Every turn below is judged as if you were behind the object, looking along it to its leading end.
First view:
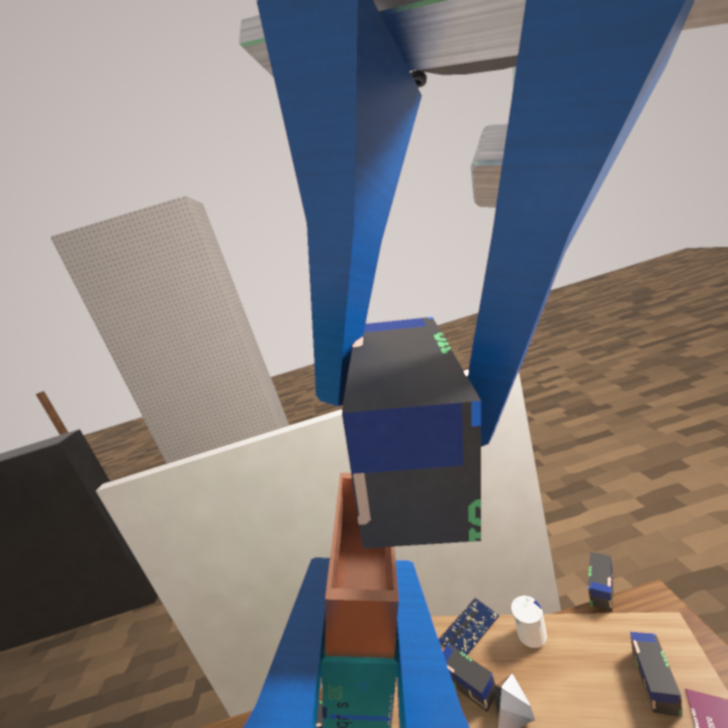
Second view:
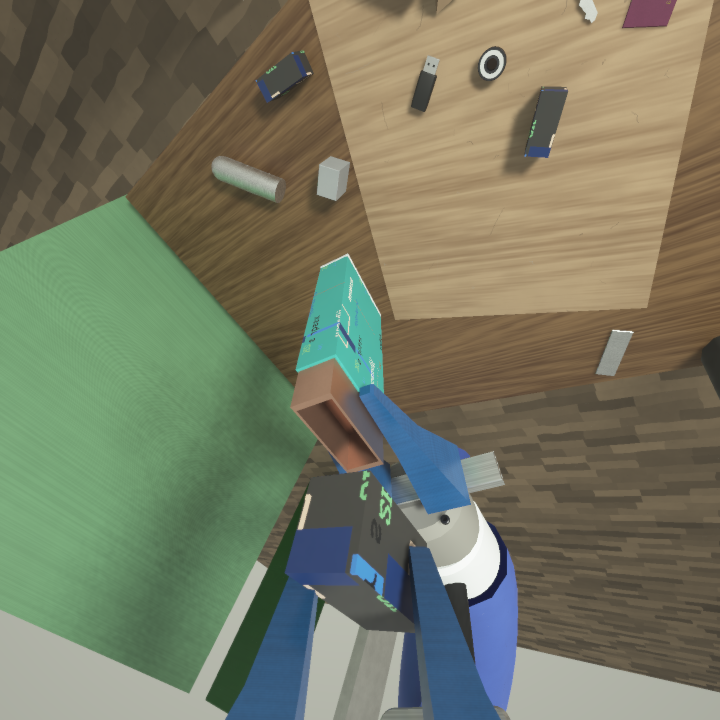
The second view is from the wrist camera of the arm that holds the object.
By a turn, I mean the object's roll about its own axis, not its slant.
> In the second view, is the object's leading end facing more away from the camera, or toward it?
away
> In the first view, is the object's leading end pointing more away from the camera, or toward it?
away
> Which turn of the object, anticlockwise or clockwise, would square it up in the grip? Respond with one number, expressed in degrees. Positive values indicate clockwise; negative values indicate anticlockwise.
26
